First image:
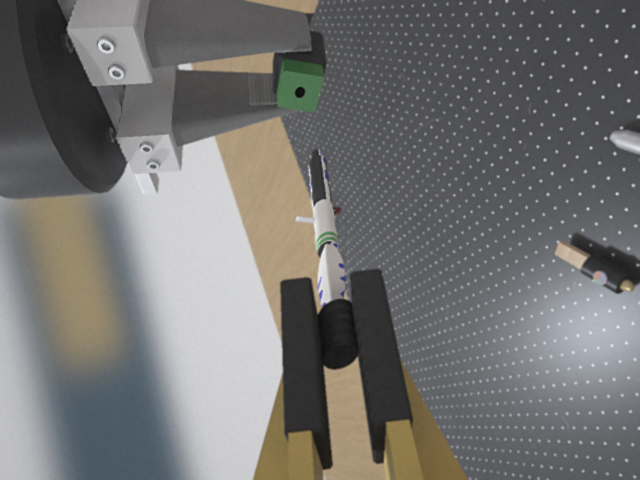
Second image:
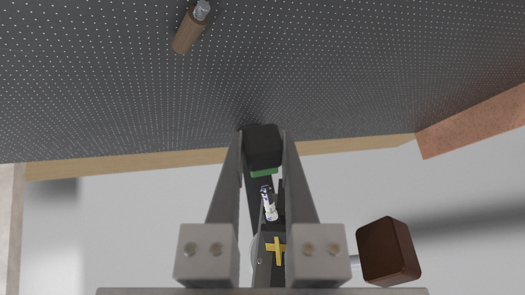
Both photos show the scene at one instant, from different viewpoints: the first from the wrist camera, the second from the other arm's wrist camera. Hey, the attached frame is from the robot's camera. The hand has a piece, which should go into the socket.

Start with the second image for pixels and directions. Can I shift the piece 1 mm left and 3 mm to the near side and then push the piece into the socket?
Not yet. Swing the piece's back end 6° left, pivoting on its tip. Then make that move, and guide it straight in.
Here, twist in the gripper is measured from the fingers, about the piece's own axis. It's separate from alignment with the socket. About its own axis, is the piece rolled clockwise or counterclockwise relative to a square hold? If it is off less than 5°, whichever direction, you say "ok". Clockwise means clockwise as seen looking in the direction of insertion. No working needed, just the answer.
Clockwise
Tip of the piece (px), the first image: (316, 153)
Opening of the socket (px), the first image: (300, 92)
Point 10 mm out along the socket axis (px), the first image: (301, 113)
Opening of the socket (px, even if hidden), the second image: (262, 165)
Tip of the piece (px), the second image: (264, 186)
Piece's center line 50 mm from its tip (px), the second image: (272, 218)
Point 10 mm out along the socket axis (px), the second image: (262, 175)
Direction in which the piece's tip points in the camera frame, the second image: [-0.12, -0.58, -0.81]
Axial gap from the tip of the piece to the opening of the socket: 29 mm
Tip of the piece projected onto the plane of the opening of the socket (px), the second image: (264, 159)
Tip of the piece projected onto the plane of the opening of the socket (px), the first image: (310, 89)
